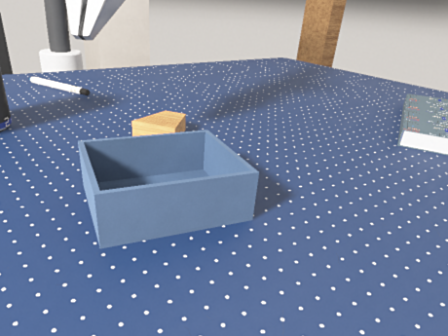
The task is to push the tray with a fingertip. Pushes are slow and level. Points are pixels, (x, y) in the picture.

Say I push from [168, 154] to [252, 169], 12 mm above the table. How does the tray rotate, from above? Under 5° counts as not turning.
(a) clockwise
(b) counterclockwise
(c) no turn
a
